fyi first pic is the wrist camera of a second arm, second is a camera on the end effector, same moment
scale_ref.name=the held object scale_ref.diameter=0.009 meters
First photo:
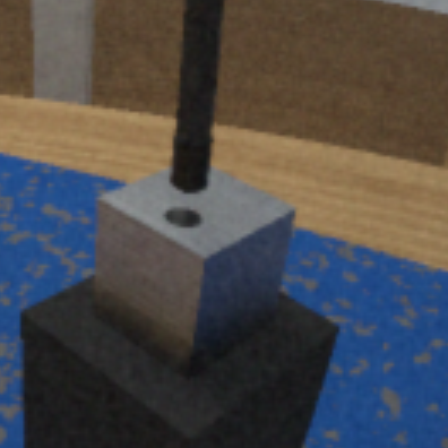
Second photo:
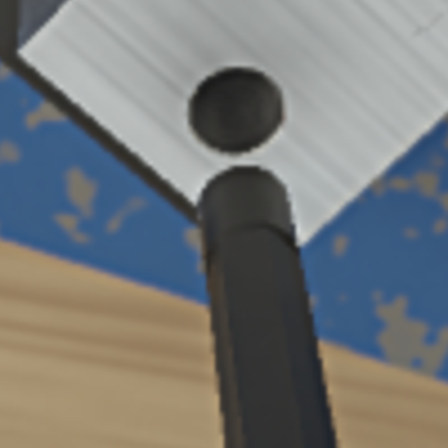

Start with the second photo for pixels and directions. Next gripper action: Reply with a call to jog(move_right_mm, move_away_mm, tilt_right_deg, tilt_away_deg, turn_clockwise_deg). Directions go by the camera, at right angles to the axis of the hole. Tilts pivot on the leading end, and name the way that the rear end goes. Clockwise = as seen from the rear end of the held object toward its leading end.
jog(0.8, -4.5, 0, 0, 0)
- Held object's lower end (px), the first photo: (188, 186)
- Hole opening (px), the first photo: (183, 216)
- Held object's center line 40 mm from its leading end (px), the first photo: (203, 22)
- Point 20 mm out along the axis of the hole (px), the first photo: (191, 143)
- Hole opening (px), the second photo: (236, 112)
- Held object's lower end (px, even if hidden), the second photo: (243, 202)
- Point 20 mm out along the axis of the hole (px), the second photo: (251, 201)
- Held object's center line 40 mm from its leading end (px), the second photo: (277, 424)
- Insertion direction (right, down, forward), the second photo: [-0.01, -0.51, 0.86]
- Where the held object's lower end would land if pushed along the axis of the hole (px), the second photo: (235, 153)
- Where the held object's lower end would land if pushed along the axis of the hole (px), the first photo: (184, 226)
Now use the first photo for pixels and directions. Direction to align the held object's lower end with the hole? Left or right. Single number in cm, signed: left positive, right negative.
0.0
